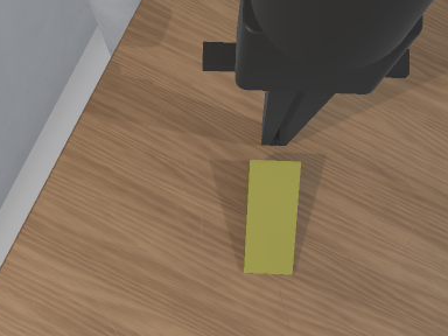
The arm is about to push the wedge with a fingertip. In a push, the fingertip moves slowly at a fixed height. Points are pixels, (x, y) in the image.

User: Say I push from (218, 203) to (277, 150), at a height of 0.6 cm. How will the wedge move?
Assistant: It slides, and turns clockwise by about 35° (seen from above).
